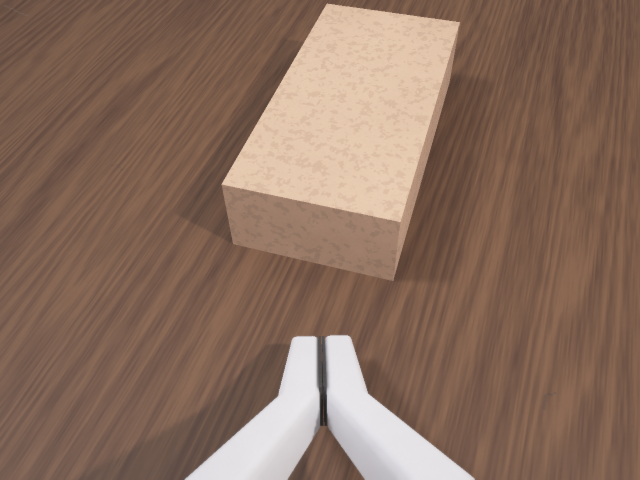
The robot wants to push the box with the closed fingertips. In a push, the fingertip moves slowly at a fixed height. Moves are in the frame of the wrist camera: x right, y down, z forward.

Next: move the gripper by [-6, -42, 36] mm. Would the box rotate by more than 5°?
Yes.

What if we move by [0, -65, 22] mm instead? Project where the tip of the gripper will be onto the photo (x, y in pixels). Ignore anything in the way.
[321, 121]
